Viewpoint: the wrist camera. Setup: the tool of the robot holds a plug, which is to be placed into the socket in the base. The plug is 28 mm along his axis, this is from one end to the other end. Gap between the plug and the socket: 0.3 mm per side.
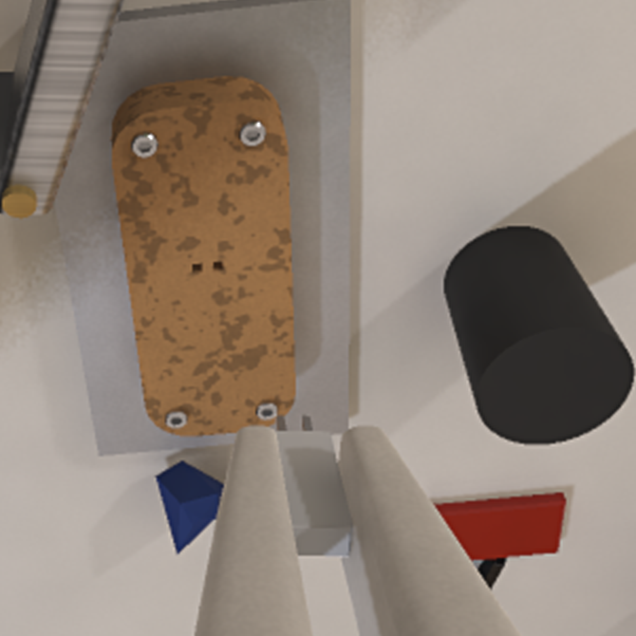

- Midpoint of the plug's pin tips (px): (292, 418)
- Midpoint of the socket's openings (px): (207, 267)
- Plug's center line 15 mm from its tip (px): (305, 480)
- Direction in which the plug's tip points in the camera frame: [0.02, -0.47, 0.88]
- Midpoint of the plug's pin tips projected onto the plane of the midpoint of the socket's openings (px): (259, 235)
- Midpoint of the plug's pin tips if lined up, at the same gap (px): (229, 453)
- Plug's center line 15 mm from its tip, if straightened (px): (307, 498)
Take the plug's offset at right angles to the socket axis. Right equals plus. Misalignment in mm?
9.3 mm
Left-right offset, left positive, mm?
-9.3 mm
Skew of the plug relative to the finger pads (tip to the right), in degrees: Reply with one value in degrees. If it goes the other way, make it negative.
1
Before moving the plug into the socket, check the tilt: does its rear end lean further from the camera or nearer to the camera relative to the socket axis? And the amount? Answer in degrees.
11 deg nearer
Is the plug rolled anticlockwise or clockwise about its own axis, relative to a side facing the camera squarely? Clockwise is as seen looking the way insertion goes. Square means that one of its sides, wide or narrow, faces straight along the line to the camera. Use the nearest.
Clockwise
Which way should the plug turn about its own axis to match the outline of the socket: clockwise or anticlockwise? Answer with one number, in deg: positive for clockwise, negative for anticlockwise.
-6
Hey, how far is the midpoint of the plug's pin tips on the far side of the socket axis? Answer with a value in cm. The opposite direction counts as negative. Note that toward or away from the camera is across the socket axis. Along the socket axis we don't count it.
-0.48
